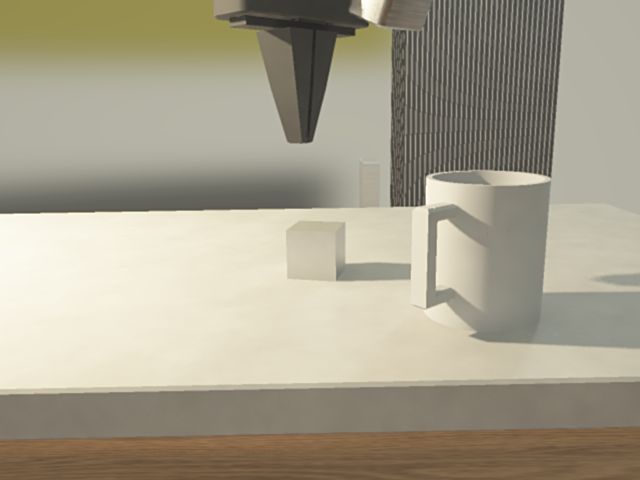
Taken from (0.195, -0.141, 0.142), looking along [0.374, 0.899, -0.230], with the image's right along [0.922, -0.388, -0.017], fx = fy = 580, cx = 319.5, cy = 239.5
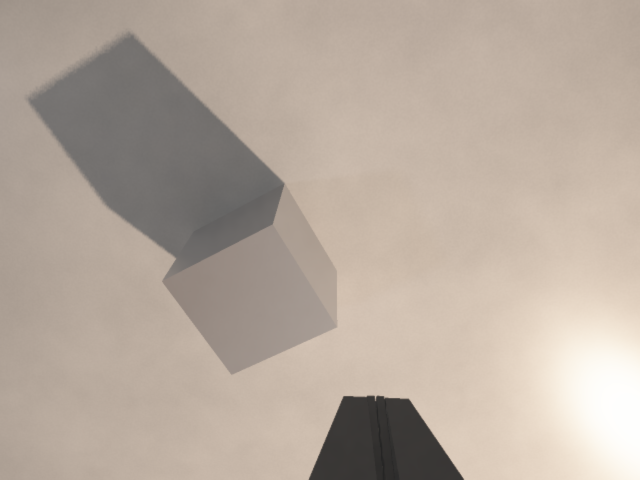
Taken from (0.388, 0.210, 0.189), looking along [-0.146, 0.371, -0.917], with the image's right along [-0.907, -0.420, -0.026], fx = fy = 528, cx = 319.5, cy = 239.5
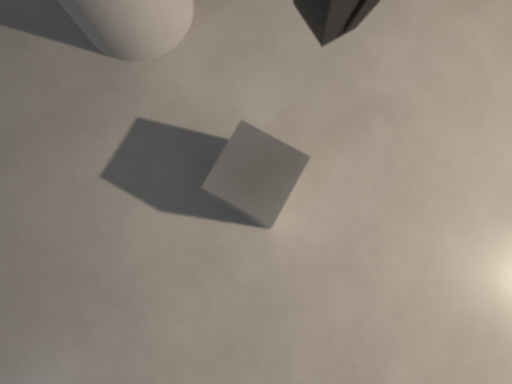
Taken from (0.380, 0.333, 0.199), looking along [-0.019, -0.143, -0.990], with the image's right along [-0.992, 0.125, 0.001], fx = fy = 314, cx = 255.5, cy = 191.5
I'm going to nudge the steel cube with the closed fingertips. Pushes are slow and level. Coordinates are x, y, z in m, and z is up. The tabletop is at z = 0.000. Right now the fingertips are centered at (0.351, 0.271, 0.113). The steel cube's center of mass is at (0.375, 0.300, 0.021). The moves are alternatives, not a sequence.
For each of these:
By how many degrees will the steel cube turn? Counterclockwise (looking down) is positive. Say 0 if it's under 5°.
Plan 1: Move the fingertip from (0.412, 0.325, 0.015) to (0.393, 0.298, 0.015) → -35
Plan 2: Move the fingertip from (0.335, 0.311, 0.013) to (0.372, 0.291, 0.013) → 43
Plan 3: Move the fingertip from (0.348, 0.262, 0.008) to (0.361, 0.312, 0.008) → -34
